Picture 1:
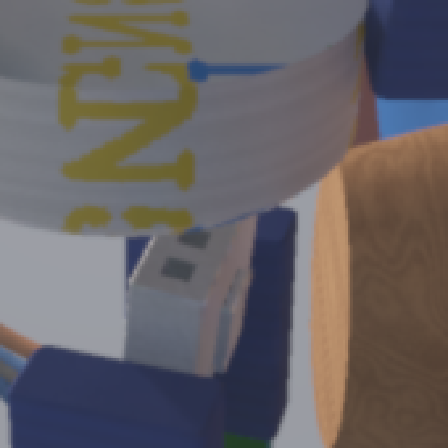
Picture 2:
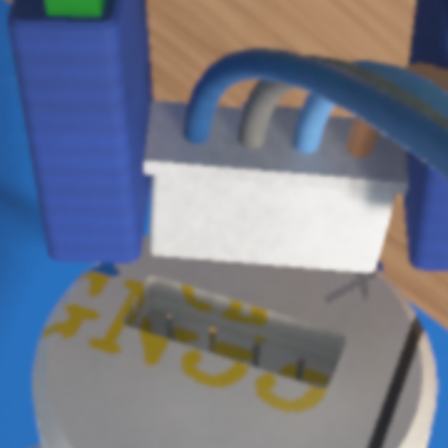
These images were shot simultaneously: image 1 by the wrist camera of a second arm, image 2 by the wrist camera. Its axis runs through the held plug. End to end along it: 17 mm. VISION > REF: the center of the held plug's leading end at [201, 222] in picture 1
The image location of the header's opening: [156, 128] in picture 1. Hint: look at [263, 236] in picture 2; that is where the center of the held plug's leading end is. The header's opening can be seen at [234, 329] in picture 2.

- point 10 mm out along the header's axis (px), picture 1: [155, 208]
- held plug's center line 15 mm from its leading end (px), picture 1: [188, 324]
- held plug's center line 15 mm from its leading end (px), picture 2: [275, 155]
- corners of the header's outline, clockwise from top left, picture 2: [149, 273], [349, 335], [327, 390], [120, 323]
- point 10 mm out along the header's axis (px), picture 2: [236, 278]
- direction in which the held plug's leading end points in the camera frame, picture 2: [-0.09, 0.62, 0.78]
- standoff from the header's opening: 13 mm
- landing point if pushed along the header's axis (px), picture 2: [259, 302]
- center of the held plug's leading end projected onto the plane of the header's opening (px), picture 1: [204, 122]
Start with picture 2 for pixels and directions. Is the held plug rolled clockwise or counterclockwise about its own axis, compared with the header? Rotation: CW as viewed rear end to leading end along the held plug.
counterclockwise
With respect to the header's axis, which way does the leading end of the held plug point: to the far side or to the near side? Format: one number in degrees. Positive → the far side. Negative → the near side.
5.5
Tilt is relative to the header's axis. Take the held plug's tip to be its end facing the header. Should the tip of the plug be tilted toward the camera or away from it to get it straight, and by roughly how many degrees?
Toward the camera, 5.5°
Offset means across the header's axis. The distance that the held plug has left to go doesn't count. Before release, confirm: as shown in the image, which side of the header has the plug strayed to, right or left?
Right
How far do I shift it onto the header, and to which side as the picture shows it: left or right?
3 mm to the left
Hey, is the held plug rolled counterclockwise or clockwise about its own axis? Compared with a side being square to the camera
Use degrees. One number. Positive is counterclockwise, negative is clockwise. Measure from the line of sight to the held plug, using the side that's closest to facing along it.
5.4
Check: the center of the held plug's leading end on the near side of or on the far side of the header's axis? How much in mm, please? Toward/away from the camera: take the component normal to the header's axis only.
far side, 5 mm
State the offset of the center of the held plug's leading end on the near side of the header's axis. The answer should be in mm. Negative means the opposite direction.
-5
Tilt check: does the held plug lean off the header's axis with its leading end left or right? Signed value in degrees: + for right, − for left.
-3.4
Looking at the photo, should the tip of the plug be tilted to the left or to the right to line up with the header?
To the right.
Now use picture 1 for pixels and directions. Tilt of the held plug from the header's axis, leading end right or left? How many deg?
right, 4.4 degrees
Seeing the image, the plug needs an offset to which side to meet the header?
The left
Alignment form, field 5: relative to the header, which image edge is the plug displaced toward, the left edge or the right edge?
Right edge
